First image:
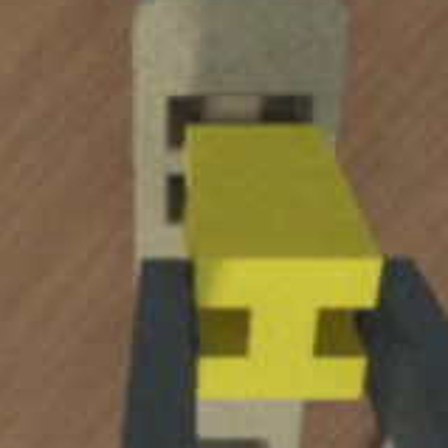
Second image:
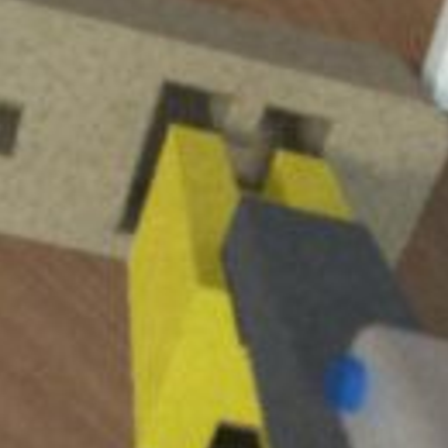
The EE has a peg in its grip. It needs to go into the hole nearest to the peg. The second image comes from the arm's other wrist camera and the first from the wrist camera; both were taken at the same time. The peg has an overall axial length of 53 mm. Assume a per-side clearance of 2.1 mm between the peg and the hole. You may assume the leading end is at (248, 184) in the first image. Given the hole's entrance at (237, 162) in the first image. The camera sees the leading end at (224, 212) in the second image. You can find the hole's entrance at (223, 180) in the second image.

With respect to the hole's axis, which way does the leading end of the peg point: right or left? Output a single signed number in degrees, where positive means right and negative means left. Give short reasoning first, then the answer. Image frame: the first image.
Leading end at (248, 184)
50 mm back along its center line: (279, 320)
If it were straight, that would be at (279, 321)
The difference has a component of 0.0 px right
At about 5.89 px/mm, that's 0.0 / 5.89 = 0.0 mm
Its back end leans asin(0.0 / 50) = 0° that way
Answer: 0

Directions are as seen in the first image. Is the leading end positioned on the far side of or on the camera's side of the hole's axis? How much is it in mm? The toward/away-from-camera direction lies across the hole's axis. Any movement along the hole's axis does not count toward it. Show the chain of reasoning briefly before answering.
The first image: leading end at (248, 184), hole at (237, 162)
The second image: leading end at (224, 212), hole at (223, 180)
Let g be the gap along the axis, d the offset away from the first image's camera, and s the offset to the right in the first image
s ≈ 1.5 mm
In the first image it looks 5.4 mm out along the axis: 0.45 g + 0.89 d - 0.01 s = 5.4
In the second image it looks 5.8 mm out along the axis: 0.46 g - 0.25 d + 0.85 s = 5.8
Solving: g = 10.3 mm, d = 0.9 mm
Answer: 0.9 mm to the far side

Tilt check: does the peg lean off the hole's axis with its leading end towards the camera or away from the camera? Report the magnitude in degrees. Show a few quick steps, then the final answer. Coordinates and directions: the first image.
If it were straight, the peg would be seen about 29° from end-on
It's seen about 29° from end-on
Its back end leans 29 - 29 = 0°
Answer: 0°

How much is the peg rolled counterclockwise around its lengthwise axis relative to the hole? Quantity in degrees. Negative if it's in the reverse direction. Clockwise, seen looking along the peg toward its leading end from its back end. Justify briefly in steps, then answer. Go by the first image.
Across its leading end, its midline runs from (184, 184) to (313, 184)
Matched to the hole, that would run from (184, 184) to (313, 184)
So it's rolled about 0°
Answer: 0
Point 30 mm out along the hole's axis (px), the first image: (251, 227)
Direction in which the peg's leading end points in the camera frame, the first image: [0.00, -0.47, 0.88]
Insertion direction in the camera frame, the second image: [0.00, -0.47, 0.88]
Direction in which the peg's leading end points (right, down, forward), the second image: [0.00, -0.47, 0.88]
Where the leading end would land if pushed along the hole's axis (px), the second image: (218, 187)
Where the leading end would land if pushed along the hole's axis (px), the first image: (244, 164)
